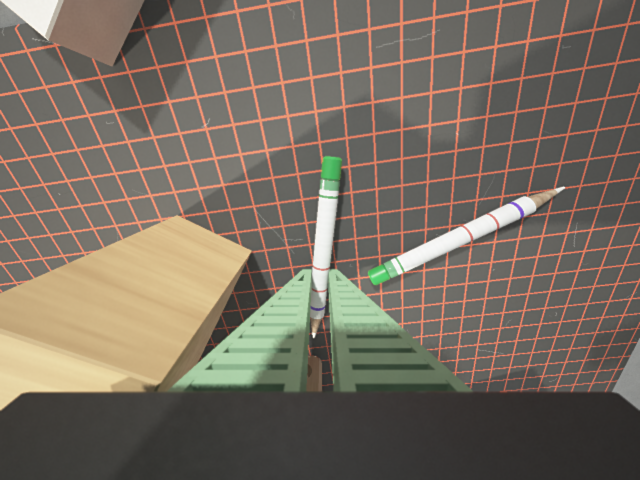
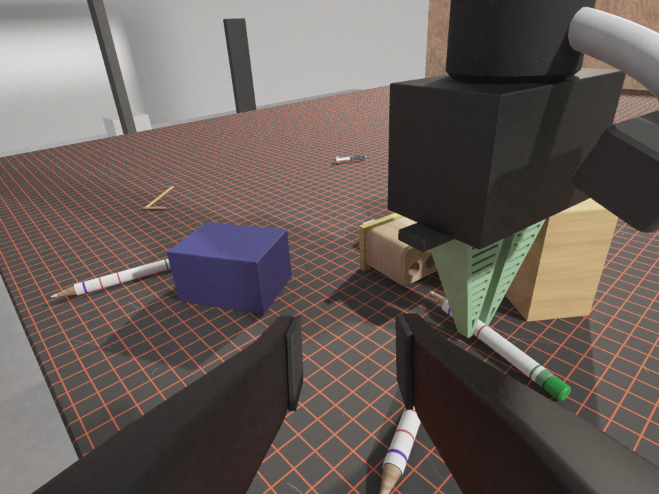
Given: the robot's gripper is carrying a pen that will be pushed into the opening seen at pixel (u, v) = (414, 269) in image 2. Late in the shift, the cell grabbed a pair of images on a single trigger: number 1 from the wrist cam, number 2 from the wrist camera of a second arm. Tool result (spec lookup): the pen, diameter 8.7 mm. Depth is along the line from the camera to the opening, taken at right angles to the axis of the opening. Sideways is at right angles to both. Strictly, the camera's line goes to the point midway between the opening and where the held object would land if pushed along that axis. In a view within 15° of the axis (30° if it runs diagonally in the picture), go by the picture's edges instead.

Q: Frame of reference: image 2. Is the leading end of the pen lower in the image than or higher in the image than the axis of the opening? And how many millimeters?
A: Lower, 7.9 mm
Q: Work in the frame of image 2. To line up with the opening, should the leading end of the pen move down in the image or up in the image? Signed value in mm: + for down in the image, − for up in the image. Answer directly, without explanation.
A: -7.9
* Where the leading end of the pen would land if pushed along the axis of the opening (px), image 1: (314, 363)
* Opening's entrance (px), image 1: (303, 370)
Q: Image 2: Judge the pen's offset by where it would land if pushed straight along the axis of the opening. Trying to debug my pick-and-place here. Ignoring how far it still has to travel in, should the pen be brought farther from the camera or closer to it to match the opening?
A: Farther
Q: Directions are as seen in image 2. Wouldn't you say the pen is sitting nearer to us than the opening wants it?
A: Yes
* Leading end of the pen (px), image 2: (430, 291)
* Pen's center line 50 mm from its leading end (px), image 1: (322, 258)
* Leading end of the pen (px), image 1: (313, 337)
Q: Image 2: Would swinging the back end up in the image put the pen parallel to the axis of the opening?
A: Yes
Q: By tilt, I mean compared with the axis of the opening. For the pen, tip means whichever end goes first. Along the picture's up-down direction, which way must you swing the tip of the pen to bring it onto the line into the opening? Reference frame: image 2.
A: Downward
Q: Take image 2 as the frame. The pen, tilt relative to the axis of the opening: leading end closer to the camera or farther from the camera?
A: Farther
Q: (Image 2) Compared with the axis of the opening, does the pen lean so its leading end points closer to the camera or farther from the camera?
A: Farther
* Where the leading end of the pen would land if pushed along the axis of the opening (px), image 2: (407, 278)
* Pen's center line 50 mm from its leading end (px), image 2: (488, 335)
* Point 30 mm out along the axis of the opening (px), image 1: (301, 332)
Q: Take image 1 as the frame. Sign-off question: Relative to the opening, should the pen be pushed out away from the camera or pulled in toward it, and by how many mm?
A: In toward the camera, 4.2 mm
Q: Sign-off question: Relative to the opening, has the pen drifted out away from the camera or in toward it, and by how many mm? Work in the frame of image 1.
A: Out away from the camera, 4.2 mm
